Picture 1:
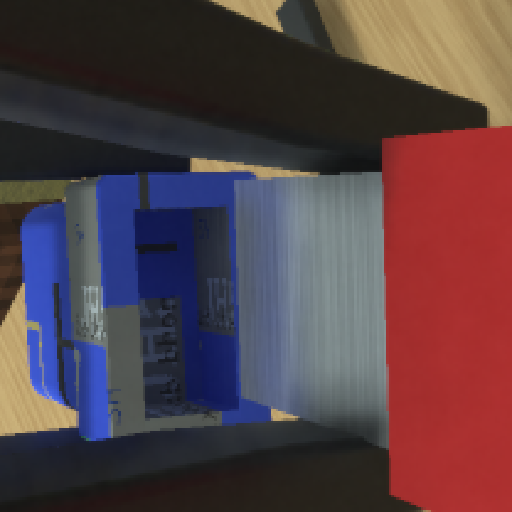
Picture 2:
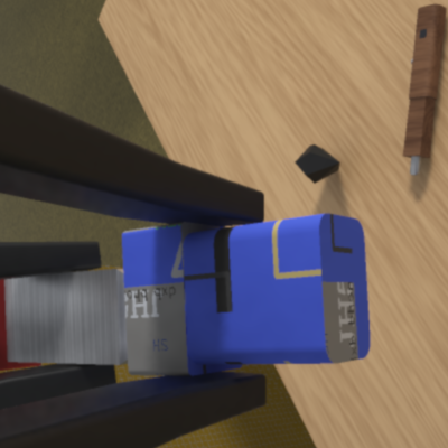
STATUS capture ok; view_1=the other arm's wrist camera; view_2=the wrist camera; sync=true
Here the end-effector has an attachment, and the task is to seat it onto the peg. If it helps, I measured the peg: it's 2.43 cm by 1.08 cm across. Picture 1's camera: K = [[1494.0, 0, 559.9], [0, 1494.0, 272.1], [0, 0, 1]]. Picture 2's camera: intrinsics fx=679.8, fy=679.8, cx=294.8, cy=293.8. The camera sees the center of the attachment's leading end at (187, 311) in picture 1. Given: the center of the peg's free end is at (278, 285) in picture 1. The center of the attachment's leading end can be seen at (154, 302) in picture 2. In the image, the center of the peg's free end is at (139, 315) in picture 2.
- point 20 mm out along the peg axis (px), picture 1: (225, 278)
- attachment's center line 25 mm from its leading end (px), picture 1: (135, 305)
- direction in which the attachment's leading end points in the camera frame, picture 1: [0.49, 0.01, -0.87]
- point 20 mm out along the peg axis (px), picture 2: (199, 314)
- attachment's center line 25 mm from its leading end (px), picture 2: (238, 296)
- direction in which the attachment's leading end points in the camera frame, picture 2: [-0.84, 0.06, 0.53]
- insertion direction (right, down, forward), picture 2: [-0.85, 0.03, 0.53]
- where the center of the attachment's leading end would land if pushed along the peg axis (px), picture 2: (118, 303)
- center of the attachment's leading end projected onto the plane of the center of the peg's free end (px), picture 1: (217, 317)
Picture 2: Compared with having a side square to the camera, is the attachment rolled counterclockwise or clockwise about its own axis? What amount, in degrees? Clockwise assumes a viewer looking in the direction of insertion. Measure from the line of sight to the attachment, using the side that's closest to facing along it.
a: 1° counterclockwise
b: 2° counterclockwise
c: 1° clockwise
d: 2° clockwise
d
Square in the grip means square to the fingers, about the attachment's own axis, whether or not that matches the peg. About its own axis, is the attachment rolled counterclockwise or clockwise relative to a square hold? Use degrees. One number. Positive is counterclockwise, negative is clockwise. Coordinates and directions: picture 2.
0
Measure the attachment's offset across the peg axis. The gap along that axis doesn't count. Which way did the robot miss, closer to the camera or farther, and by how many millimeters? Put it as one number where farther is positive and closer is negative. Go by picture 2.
-7.2 mm
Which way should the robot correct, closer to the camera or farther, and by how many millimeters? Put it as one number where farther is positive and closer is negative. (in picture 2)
+7.2 mm
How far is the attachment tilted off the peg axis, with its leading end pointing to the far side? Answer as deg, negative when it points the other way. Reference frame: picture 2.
0
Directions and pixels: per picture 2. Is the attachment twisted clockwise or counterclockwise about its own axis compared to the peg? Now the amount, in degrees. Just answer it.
1° clockwise
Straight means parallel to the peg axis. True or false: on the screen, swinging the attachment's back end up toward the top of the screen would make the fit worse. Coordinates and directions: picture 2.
True
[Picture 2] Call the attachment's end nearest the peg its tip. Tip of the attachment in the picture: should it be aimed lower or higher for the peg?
higher
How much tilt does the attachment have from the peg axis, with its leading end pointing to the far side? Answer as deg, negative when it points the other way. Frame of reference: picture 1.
0
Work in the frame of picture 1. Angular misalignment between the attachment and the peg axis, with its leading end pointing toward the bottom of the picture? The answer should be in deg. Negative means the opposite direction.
-1
